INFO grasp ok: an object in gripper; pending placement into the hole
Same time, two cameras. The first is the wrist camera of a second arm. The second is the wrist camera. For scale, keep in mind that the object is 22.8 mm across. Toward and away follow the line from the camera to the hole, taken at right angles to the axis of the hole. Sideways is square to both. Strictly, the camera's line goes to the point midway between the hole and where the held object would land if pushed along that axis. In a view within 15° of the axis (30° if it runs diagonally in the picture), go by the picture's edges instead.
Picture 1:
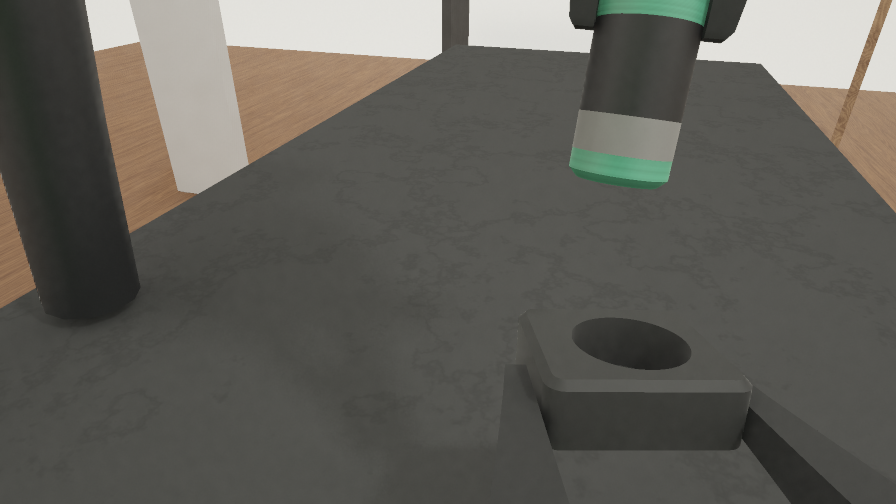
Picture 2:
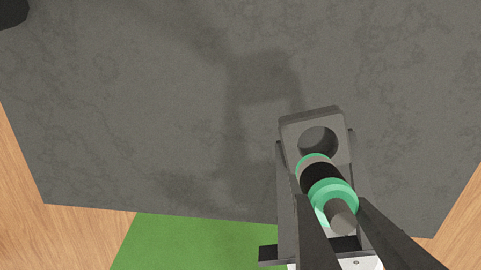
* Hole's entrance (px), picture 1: (629, 341)
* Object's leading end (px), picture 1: (615, 181)
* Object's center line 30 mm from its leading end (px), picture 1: (643, 48)
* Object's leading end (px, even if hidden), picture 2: (313, 169)
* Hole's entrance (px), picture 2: (317, 145)
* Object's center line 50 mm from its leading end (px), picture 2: (339, 215)
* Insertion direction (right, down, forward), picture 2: [0.09, -0.34, 0.94]
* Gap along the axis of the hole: 40.6 mm
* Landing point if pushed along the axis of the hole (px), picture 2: (306, 144)
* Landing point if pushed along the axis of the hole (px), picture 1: (597, 337)
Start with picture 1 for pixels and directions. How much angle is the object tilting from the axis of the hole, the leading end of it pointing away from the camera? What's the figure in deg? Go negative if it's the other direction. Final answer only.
-3.5
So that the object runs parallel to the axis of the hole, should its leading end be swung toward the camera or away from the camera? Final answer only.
Away
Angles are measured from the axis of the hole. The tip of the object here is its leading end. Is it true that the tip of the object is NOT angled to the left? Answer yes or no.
no
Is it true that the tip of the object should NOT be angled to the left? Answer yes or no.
yes
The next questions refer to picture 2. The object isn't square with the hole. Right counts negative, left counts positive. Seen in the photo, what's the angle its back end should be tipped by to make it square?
5.9°
